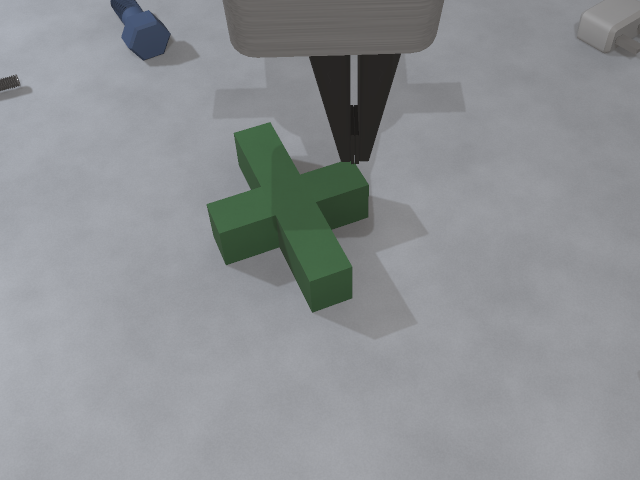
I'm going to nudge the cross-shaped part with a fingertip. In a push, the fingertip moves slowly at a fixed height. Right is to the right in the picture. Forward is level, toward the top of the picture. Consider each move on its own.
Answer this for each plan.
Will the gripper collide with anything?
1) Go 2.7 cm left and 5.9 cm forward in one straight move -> No
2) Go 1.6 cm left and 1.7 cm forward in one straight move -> No
